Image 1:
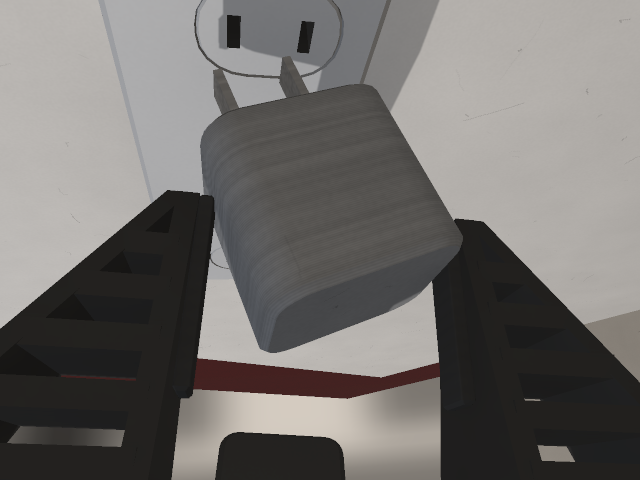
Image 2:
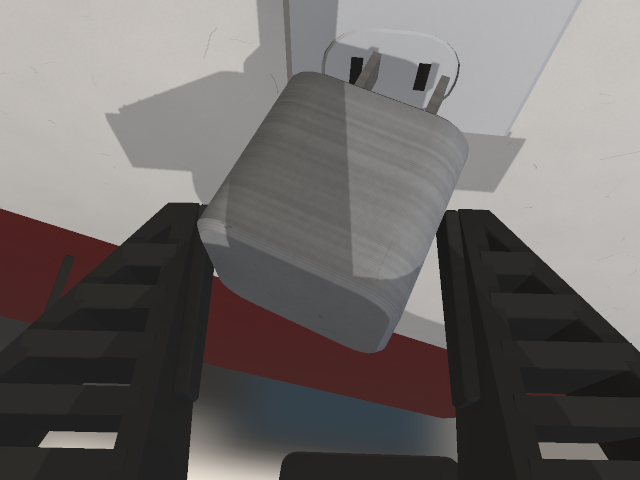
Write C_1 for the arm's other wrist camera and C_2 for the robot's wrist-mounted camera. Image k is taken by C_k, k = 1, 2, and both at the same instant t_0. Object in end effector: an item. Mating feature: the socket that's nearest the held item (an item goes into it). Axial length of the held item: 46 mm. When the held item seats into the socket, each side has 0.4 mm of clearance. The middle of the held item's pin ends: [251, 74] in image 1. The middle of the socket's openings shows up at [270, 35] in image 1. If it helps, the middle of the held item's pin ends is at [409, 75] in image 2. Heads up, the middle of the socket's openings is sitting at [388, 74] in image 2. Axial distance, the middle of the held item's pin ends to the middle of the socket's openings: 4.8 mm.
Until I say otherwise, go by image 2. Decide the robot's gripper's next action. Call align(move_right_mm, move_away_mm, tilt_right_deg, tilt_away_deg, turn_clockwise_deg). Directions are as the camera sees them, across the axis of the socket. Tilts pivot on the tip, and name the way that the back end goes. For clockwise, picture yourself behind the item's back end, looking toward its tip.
align(-3.7, 4.5, 19, 1, 0)
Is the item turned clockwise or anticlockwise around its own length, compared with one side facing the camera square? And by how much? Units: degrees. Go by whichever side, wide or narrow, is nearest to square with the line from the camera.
anticlockwise, 10°
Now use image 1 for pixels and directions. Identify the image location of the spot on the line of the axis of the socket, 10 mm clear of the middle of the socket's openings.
[271, 77]
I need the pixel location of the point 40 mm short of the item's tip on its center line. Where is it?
[341, 265]
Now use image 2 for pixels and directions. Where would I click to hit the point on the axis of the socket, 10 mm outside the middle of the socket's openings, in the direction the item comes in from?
[386, 114]
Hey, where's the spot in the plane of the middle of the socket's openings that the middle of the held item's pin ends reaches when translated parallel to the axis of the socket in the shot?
[409, 56]
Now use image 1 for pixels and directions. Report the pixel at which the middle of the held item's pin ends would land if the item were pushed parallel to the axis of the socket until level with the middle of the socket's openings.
[250, 55]
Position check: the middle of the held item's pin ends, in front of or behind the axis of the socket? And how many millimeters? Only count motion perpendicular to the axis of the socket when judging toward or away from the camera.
behind, 4.6 mm
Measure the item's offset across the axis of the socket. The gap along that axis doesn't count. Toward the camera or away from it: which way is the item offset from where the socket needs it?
Away
